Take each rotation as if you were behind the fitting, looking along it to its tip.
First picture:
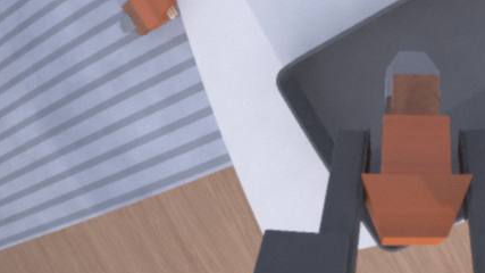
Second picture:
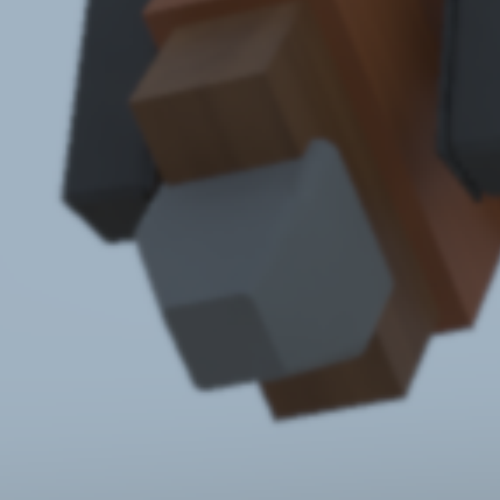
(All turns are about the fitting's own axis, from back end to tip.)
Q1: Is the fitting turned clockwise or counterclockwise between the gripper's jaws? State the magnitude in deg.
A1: clockwise, 4°
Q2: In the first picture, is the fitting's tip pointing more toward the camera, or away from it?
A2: away
